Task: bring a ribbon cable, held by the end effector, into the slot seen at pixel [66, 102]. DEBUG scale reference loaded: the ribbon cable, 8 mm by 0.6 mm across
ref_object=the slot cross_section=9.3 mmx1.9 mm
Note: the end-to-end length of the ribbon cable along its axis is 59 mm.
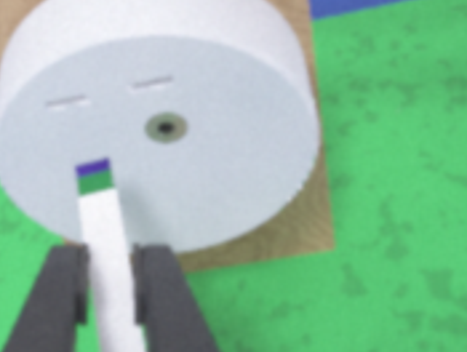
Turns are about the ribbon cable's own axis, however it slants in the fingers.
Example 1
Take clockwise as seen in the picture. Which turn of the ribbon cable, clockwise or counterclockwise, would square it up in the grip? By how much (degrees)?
13° clockwise
